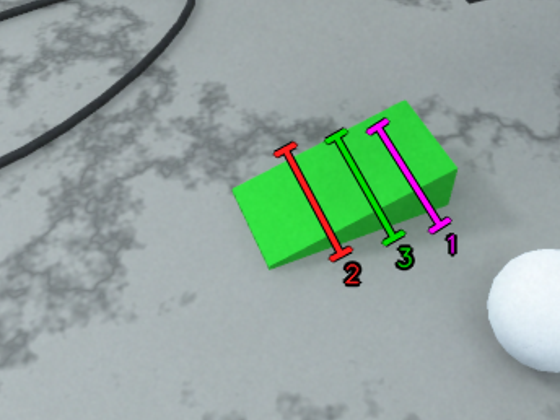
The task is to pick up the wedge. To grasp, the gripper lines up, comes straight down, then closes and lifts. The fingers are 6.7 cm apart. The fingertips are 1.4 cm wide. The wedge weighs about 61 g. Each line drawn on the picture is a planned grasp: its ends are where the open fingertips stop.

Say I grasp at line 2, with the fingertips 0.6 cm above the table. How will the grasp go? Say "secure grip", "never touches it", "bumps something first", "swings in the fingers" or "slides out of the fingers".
secure grip
